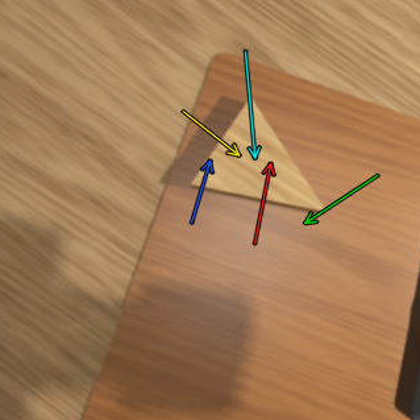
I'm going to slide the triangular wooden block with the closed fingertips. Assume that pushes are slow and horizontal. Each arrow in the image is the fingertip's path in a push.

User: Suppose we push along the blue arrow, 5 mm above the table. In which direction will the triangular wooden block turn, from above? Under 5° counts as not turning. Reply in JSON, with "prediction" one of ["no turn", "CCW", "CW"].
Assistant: {"prediction": "CW"}
